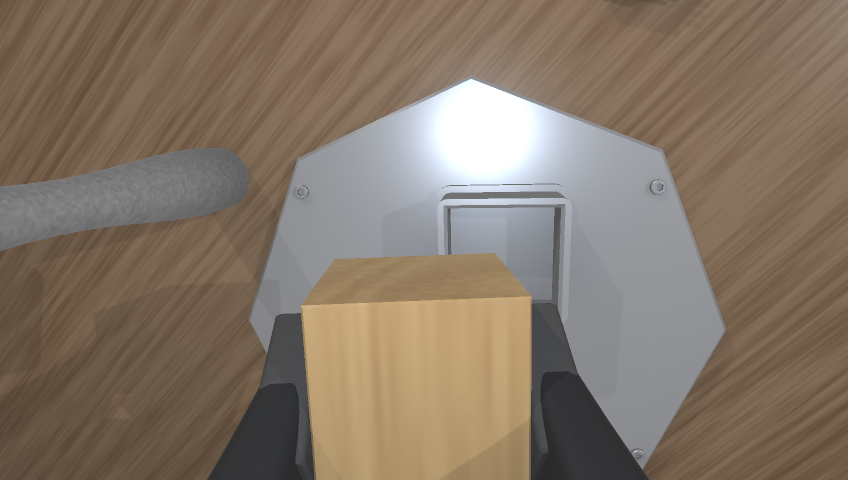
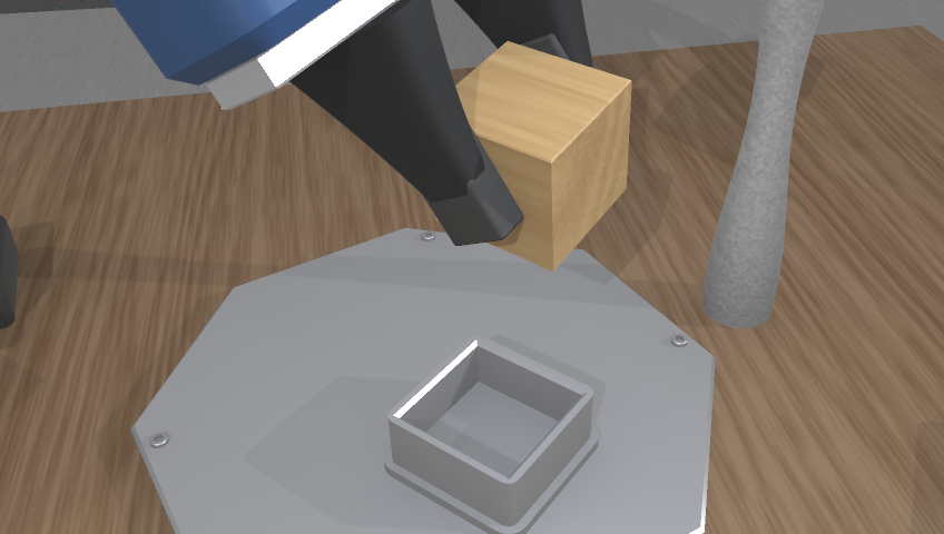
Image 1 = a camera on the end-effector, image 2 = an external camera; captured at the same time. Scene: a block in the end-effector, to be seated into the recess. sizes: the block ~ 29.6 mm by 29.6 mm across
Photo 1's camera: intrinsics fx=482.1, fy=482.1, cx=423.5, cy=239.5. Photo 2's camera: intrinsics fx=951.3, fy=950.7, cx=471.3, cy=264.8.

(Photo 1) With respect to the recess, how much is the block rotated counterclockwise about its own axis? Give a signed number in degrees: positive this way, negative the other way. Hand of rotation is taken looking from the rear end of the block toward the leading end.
0

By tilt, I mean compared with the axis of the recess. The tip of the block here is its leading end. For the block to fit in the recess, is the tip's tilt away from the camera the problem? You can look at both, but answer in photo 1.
Yes

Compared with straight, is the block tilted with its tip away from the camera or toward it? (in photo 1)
It's tilted with its tip away from the camera.

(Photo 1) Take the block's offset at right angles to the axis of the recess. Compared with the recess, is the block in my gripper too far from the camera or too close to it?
It's too far from the camera.

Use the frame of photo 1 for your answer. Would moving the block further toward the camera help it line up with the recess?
Yes
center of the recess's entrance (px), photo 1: (503,263)
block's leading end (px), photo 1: (417,331)
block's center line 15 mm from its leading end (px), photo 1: (419,365)
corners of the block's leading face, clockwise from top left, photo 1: (334,258), (494,252), (495,400), (344,406)
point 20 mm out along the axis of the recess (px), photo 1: (506,285)
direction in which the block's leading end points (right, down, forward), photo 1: [-0.03, -0.17, 0.98]
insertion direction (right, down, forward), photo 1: [0.12, -0.22, 0.97]
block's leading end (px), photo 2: (531,205)
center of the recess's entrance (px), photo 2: (491,403)
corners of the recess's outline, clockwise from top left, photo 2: (399,414), (477,342), (582,392), (508,474)
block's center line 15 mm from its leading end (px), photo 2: (529,150)
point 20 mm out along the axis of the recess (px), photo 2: (490,338)
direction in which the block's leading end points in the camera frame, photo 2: [0.08, 0.70, 0.71]
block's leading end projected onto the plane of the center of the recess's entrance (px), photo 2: (529,358)
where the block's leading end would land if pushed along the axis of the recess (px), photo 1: (439,267)

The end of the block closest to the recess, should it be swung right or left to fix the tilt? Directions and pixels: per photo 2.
It should be swung left.

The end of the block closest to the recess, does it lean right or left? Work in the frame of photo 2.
It leans right.
